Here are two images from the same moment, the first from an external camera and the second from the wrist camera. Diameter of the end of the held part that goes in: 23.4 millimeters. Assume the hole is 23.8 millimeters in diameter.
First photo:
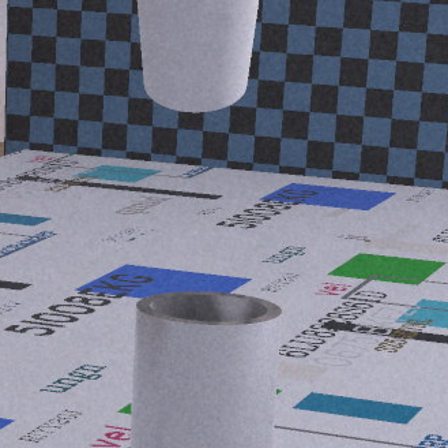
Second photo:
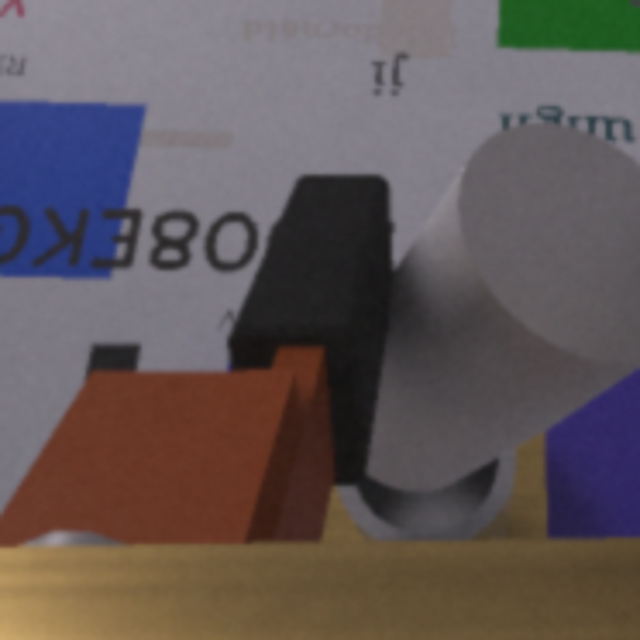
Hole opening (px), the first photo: x=208, y=307
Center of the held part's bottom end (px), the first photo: x=195, y=83
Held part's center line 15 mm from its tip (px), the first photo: x=197, y=15
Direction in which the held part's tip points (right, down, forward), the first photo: [0.04, 0.71, 0.70]
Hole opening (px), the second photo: x=425, y=458
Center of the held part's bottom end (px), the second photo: x=409, y=410
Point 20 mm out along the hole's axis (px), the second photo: x=418, y=424
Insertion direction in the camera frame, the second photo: [-0.02, 0.43, 0.90]
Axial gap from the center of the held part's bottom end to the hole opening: 44.3 mm
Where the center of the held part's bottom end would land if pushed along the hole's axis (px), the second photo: x=427, y=490
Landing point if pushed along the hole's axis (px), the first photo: x=184, y=305
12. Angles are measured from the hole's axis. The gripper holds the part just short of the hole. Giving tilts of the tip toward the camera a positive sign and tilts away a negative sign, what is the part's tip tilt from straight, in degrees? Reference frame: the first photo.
-26°
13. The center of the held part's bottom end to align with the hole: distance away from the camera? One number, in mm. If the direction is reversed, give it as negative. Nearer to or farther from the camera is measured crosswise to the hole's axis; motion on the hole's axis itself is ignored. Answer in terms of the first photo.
-1.2
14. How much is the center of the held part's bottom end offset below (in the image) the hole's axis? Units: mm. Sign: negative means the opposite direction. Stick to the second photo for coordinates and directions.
5.1
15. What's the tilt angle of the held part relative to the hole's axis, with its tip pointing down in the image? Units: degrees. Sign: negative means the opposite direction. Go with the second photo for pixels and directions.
7
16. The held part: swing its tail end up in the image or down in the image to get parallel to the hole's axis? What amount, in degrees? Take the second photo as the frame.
Down, 7°
